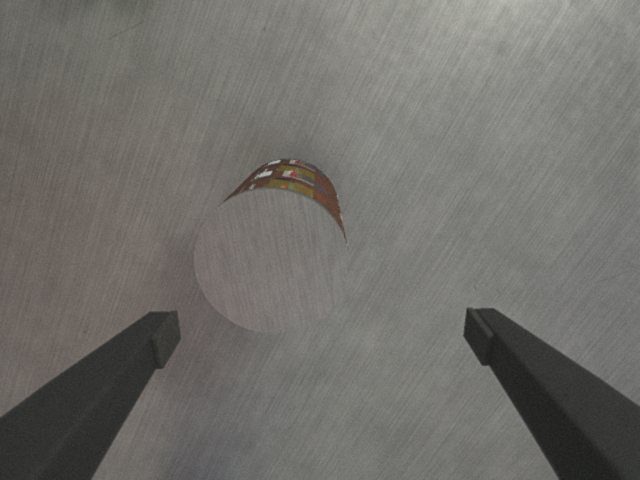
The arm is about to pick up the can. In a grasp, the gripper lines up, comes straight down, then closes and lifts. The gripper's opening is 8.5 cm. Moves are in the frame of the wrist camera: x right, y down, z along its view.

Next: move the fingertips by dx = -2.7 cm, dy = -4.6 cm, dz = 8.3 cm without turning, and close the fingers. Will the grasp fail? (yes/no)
yes

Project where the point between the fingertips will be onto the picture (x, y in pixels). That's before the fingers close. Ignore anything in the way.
[268, 198]

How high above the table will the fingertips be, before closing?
8.6 cm

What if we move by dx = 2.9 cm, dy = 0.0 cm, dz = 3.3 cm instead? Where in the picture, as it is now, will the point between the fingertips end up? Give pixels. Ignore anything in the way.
[397, 304]

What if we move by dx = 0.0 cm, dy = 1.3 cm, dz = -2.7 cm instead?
[322, 403]

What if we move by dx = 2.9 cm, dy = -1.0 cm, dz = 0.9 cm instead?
[411, 285]

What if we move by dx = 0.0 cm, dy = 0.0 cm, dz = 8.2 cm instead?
[321, 288]
